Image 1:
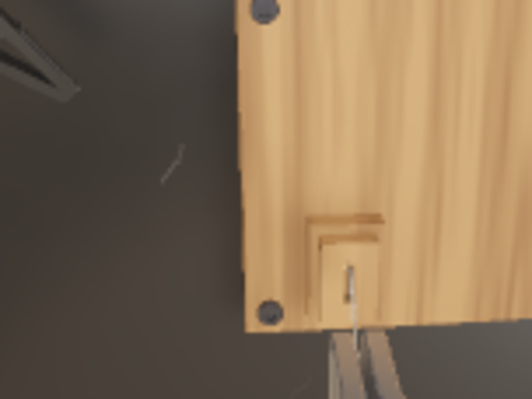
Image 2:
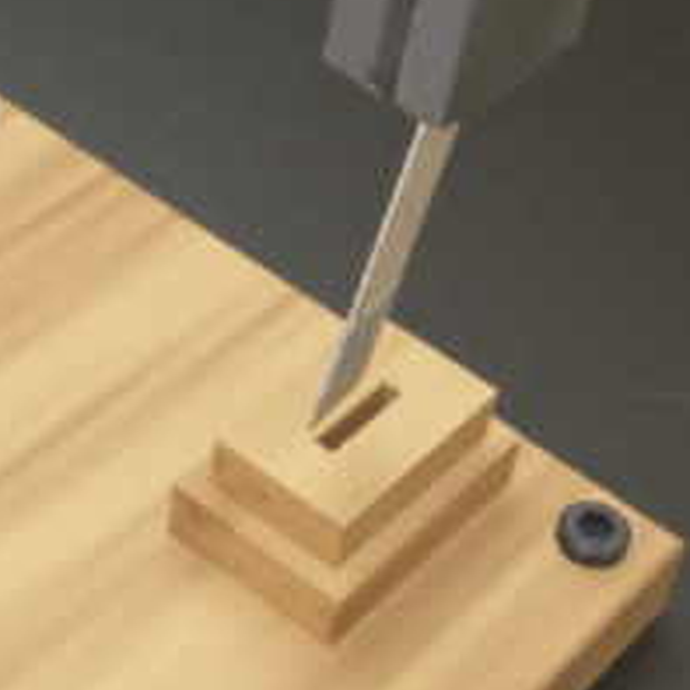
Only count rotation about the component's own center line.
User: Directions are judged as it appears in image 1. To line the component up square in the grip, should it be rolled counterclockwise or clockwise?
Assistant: Clockwise
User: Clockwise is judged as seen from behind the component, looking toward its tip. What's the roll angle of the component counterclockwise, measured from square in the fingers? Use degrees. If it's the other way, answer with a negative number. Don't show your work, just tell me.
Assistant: 8
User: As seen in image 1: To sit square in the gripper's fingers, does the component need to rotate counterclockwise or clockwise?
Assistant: Clockwise
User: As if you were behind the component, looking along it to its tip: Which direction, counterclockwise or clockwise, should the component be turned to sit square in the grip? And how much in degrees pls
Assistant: 8° clockwise
